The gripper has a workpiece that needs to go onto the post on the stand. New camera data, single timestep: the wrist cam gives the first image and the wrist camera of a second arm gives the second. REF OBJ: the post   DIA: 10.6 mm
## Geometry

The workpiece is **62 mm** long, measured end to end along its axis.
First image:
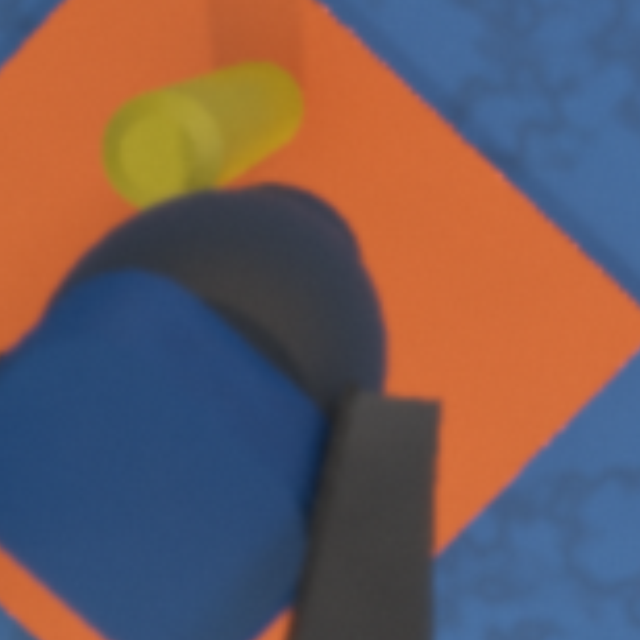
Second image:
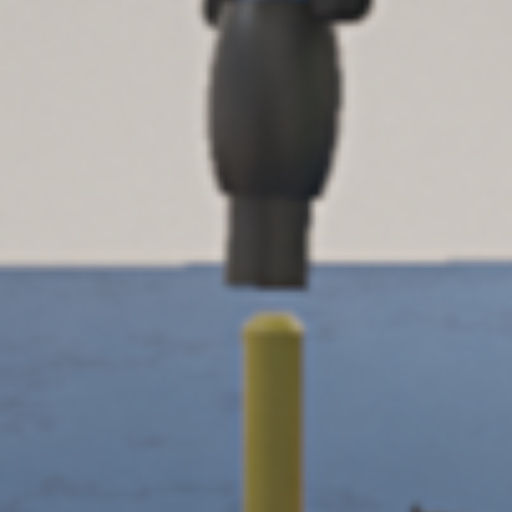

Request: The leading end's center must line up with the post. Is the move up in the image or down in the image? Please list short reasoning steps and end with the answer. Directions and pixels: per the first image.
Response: Leading end at [273, 271], post at [157, 153]
Gap along the axis ≈ 3.2 mm
Pushed straight on, it lands at [278, 266]
Its miss has a component of 112.3 px down in the image
Scale that way ≈ 11.58 px/mm
Offset = 112.3 / 11.58 = 9.7 mm
So: up
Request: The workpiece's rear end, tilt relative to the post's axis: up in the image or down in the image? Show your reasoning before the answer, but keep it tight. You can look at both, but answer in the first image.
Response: Leading end at [273, 271]
50 mm back along its center line: [167, 443]
If it were straight, that would be at [167, 388]
The difference has a component of 54.7 px down in the image
At about 16.09 px/mm, that's 54.7 / 16.09 = 3.4 mm
Its rear end leans asin(3.4 / 50) = 4° that way, so its leading end points up in the image
So: down
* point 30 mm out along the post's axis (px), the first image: [80, 190]
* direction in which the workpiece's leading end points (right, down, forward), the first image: [0.01, -0.19, 0.98]
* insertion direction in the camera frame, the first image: [0.01, -0.12, 0.99]
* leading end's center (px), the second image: [266, 287]
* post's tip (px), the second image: [273, 316]
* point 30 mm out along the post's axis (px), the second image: [274, 134]
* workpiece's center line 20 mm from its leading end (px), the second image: [271, 174]
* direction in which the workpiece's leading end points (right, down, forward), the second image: [-0.06, 0.99, 0.14]
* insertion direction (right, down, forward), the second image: [-0.01, 0.98, 0.20]
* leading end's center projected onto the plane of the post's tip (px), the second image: [266, 305]
